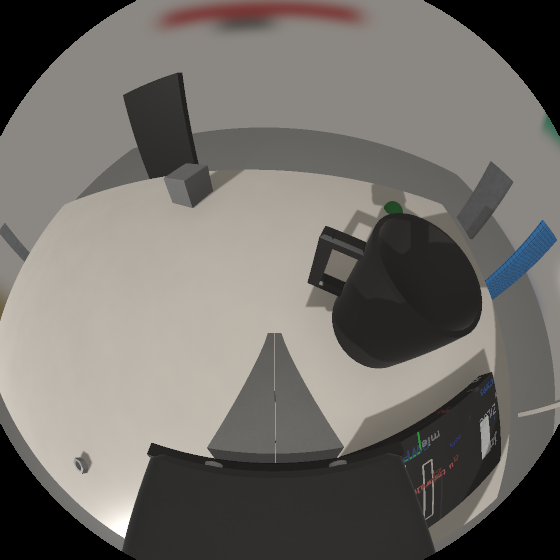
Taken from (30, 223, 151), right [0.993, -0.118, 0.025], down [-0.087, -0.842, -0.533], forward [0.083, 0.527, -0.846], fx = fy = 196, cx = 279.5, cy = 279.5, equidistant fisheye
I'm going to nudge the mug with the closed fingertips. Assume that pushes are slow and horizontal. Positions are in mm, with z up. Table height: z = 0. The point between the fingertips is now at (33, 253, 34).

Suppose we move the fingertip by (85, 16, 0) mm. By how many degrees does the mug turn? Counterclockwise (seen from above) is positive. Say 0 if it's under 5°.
0

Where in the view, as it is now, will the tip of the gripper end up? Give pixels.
(386, 302)

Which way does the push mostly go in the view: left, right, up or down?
right

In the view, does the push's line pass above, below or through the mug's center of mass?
Through it

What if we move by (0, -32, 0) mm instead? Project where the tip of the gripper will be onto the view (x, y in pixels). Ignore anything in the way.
(280, 393)

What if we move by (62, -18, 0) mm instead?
(373, 353)

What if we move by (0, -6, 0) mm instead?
(275, 350)

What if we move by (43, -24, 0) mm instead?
(348, 368)
